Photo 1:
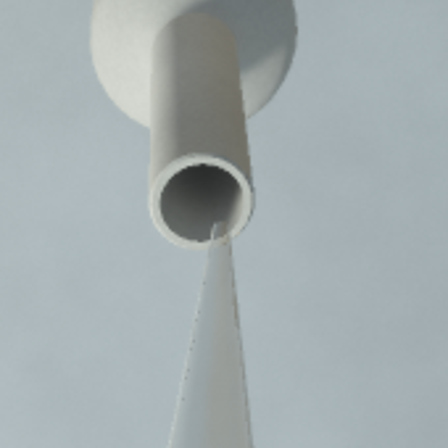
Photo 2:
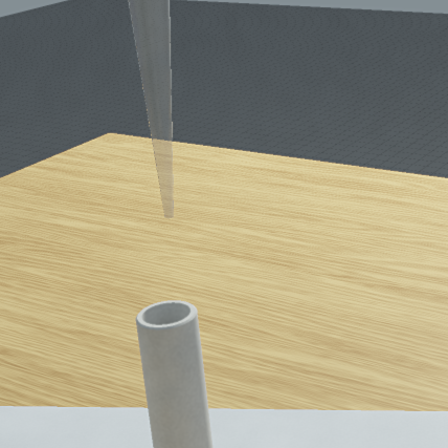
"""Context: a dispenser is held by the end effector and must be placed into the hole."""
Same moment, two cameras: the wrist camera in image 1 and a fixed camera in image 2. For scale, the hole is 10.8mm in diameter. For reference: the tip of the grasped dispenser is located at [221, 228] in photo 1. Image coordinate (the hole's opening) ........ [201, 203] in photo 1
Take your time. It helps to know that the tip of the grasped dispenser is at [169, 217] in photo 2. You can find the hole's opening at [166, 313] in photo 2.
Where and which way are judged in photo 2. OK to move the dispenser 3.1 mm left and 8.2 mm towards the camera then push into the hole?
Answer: Not yet. That move goes the wrong way. Tilt the dispenser's back end 3 degrees towards the camera, pivoting on its leading end. Shift the dispenser 3.1 mm left and 8.2 mm away from the camera. Then slide it straight in.

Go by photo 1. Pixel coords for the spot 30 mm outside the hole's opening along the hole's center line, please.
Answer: [207, 315]

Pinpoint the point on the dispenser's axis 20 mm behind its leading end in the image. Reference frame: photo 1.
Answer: [216, 320]

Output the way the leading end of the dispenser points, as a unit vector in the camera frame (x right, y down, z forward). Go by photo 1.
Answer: [0.12, -0.61, 0.79]

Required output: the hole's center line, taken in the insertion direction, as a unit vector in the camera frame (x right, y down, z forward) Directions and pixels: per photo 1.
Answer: [0.07, -0.58, 0.81]

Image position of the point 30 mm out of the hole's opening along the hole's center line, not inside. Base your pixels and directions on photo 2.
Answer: [150, 187]

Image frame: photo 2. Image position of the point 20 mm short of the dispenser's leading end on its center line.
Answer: [160, 123]

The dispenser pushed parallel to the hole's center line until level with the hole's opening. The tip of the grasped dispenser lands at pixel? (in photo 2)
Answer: [182, 327]

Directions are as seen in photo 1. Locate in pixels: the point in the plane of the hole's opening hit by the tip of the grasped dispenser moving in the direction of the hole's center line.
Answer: [214, 139]

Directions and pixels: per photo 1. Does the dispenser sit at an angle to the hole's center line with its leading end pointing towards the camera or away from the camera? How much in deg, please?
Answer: 2 degrees towards
